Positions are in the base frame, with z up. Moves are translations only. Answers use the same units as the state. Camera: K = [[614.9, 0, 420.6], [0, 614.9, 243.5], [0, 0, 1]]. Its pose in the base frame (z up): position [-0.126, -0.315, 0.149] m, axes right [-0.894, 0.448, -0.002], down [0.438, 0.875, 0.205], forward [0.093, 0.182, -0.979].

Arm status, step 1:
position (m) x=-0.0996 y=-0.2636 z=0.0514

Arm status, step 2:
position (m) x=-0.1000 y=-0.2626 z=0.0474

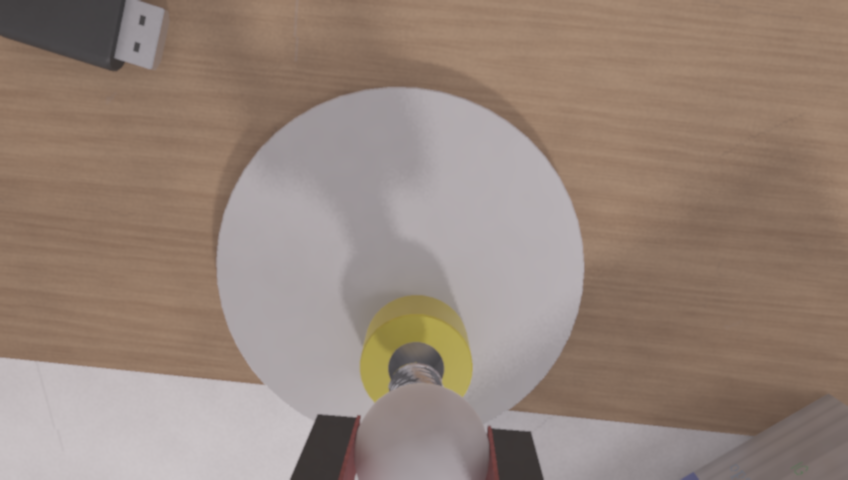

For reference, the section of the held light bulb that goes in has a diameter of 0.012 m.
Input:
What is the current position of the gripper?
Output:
x=-0.1000 y=-0.2626 z=0.0474

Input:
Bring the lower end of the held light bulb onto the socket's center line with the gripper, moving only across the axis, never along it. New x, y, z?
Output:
x=-0.1001 y=-0.2628 z=0.0474
